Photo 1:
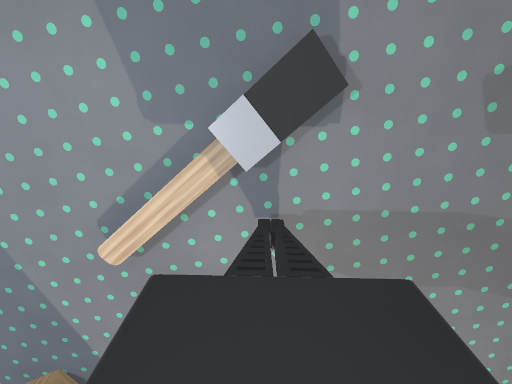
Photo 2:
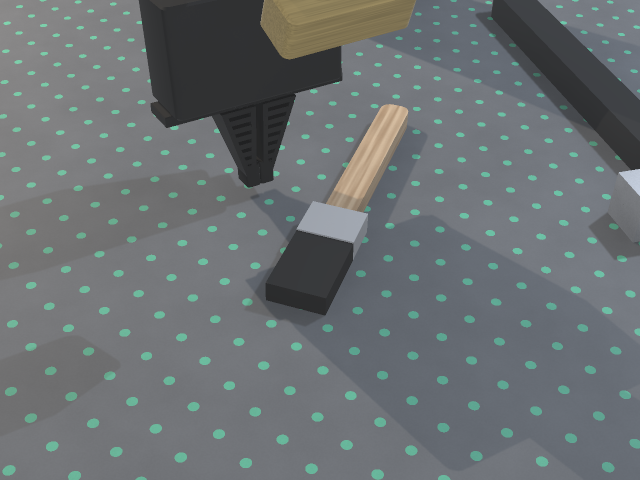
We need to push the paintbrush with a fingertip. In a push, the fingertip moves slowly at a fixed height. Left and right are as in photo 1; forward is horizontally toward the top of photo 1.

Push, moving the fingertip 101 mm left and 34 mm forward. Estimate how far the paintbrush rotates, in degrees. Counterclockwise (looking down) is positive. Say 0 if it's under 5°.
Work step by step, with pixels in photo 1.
The push goes from (270, 227) to (109, 177).
In photo 1, it goes mostly left.
The center of mass is at (217, 159).
The push's line passes below the center of mass.
Pushing left, below the center of mass, turns it clockwise.
Answer: -27
